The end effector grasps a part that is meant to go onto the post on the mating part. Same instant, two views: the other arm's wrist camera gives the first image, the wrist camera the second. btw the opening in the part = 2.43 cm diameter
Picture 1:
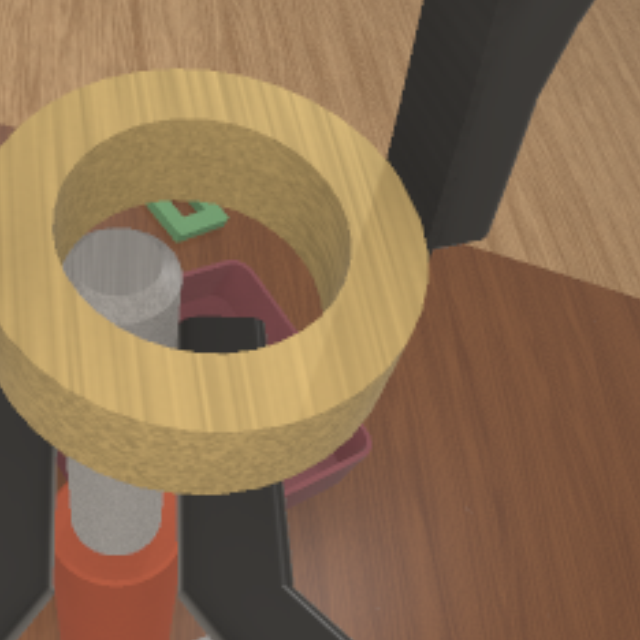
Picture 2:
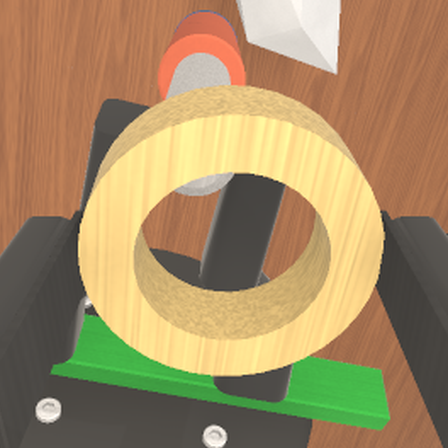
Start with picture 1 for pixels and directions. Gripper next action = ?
Tilt the part's tail end 3° to the left and 4° further from the camera, pivoting on its leading end. Move the part 6.7 mm to the left and 6.6 mm further from the camera. Then slide it straight on.
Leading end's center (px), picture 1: (189, 304)
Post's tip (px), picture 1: (118, 261)
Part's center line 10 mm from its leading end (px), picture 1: (202, 234)
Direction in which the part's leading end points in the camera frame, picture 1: [-0.04, 0.50, 0.86]
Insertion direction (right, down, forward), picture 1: [0.00, 0.57, 0.82]
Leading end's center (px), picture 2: (228, 220)
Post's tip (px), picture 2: (194, 158)
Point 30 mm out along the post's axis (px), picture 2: (184, 262)
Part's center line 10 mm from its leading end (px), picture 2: (232, 259)
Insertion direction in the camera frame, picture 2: [-0.03, -0.48, 0.88]
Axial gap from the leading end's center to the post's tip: 2.1 mm
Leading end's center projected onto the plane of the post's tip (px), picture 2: (228, 214)
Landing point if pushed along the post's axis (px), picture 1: (188, 319)
